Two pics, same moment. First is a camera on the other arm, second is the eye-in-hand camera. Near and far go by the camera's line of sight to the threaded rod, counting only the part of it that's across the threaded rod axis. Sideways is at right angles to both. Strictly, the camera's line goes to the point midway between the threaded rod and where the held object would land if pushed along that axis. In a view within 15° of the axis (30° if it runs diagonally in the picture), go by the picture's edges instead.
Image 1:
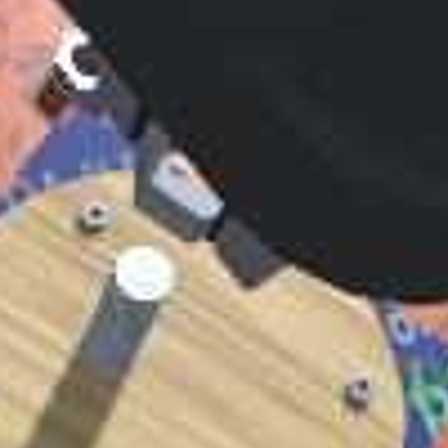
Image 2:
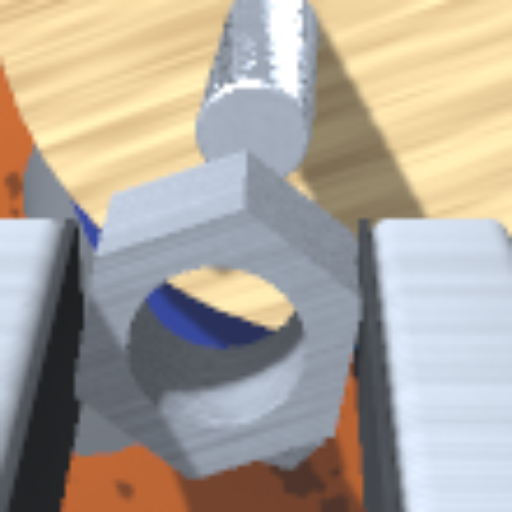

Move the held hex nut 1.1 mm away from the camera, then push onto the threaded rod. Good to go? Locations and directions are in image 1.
Not yet. That move goes the wrong way. Swing the held hex nut's rear end 3° left, pivoting on its leading end. Shift the held hex nut 1.1 mm towards the camera. Then slide it straight on.
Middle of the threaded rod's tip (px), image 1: [144, 273]
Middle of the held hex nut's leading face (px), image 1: [188, 186]
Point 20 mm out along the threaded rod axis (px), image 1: [174, 210]
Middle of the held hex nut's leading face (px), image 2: [222, 276]
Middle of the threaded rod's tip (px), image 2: [252, 135]
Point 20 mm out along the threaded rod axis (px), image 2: [232, 252]
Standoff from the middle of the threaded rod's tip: 25.4 mm
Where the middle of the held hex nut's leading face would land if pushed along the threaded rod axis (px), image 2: [250, 122]
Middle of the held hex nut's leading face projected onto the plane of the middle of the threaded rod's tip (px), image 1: [149, 269]
